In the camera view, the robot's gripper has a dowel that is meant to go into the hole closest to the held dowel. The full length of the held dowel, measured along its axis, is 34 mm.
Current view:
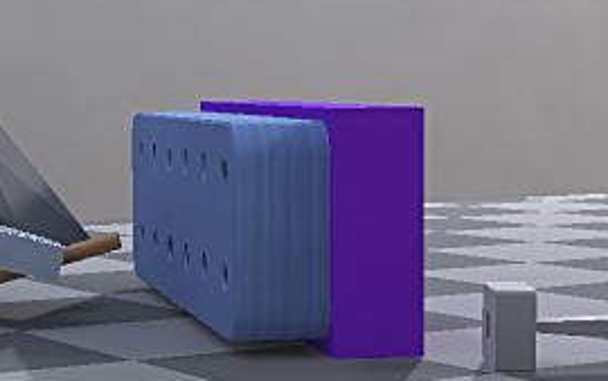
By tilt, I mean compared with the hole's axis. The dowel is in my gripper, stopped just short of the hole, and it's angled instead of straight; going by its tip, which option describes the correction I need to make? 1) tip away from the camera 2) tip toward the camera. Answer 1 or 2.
1

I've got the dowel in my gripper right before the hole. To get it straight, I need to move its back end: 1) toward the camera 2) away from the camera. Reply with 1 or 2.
1

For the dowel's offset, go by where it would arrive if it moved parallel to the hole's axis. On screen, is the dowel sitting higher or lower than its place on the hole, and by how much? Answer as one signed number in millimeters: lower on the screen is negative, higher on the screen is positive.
+4.4 mm

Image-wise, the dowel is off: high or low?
High

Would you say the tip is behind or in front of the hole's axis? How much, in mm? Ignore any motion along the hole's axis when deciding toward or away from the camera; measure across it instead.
Can't tell exactly from this view: probably between 1.0 mm in front and 12.0 mm behind. A closer look or another angle would help.

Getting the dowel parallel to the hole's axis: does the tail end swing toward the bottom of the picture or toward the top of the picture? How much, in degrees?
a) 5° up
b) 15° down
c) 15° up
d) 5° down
c

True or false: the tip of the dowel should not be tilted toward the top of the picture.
True
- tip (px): x=119, y=239
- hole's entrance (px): x=186, y=256
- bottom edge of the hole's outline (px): x=186, y=268
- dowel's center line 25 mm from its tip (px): x=20, y=268
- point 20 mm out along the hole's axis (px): x=103, y=258
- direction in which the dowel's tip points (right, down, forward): [0.95, -0.29, -0.12]
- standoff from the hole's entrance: 15.8 mm
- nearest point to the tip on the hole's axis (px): x=121, y=258
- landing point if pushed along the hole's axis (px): x=184, y=238
